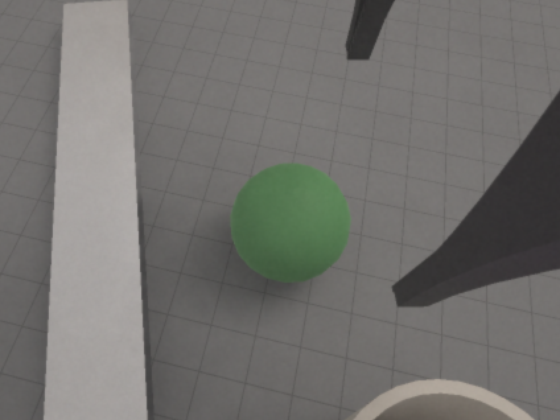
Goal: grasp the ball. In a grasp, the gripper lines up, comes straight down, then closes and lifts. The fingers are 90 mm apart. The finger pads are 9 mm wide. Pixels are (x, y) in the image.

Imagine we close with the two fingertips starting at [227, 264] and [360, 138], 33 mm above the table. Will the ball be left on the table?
No
